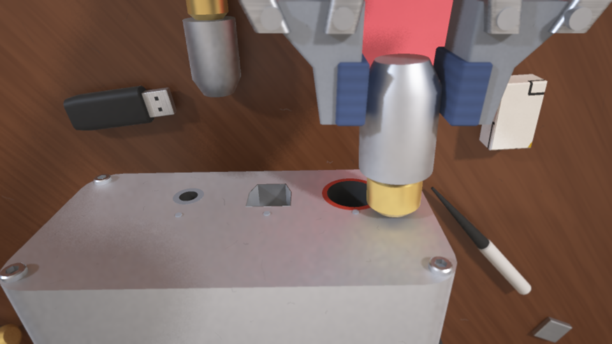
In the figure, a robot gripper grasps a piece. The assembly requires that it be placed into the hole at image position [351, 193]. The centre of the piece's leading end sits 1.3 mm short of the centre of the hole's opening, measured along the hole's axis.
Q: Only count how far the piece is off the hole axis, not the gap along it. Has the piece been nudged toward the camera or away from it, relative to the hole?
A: Toward it
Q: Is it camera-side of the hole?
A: Yes.
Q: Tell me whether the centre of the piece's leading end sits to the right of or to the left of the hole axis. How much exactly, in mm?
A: Right, 13 mm
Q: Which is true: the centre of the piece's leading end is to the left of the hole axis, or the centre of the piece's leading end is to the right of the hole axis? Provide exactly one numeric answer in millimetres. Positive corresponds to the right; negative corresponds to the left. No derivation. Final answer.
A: 13
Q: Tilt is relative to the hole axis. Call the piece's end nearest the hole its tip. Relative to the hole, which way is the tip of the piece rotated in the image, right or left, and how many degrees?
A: Right, 2 degrees
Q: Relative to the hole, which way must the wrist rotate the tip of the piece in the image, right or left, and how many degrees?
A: Left, 2 degrees
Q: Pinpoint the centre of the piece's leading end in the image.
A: (392, 206)
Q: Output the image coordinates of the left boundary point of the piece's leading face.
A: (374, 205)
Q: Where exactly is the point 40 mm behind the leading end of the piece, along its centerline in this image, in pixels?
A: (400, 78)
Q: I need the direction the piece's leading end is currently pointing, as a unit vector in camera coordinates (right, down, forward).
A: [0.06, 0.88, 0.47]
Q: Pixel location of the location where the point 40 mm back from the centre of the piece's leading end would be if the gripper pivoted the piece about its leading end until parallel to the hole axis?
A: (406, 78)
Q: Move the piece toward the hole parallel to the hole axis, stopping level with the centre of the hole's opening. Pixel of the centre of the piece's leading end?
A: (392, 210)
